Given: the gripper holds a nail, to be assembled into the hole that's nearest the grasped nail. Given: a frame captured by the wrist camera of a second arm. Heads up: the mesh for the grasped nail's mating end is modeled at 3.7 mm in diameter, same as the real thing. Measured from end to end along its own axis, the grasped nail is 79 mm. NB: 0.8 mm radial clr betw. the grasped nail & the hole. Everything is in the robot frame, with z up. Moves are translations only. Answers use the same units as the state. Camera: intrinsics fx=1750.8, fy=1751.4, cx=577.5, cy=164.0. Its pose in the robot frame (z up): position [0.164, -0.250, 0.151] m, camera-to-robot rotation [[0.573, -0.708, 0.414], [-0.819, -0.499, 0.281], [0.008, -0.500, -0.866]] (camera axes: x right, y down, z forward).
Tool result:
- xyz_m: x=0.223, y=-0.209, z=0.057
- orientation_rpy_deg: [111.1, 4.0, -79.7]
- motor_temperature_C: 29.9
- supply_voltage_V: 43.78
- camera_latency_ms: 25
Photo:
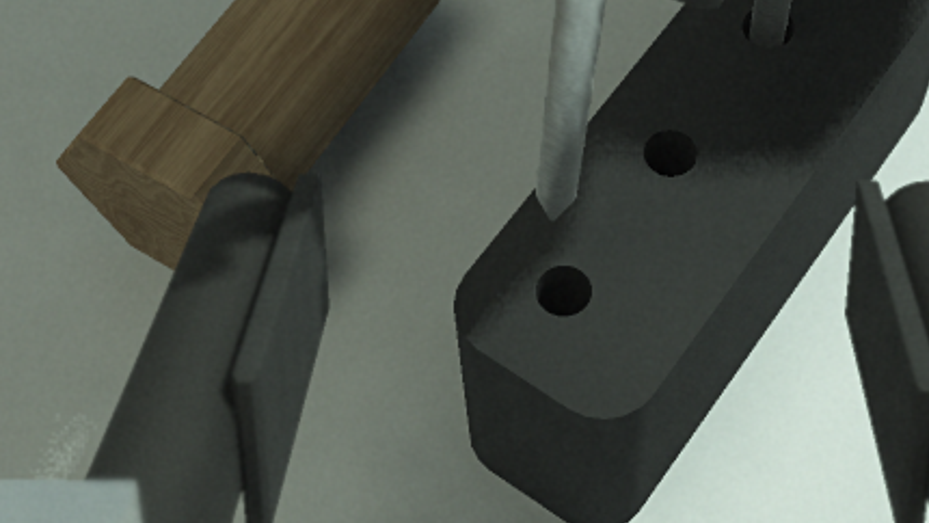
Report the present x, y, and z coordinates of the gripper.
x=0.223, y=-0.209, z=0.057
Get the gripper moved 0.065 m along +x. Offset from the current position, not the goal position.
x=0.065, y=0.000, z=0.000
